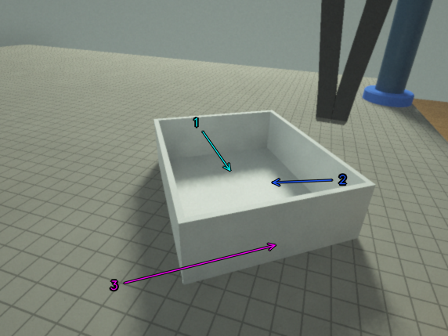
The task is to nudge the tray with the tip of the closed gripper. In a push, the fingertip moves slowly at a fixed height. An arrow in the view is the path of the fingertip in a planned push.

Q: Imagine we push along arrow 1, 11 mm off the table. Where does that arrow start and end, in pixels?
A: From [202, 131] to [229, 170]

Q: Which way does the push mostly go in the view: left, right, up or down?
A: down

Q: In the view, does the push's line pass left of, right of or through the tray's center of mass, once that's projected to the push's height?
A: Through it

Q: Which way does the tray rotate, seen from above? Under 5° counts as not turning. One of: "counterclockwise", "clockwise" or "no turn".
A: no turn
